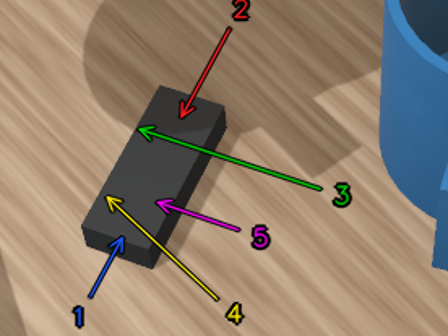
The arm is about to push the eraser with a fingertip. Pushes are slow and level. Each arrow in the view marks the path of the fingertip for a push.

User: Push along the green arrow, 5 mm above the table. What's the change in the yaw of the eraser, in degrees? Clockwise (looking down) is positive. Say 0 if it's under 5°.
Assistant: -52

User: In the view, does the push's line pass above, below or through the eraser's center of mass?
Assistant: Above it

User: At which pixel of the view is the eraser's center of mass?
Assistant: [156, 175]

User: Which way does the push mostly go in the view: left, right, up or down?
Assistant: left
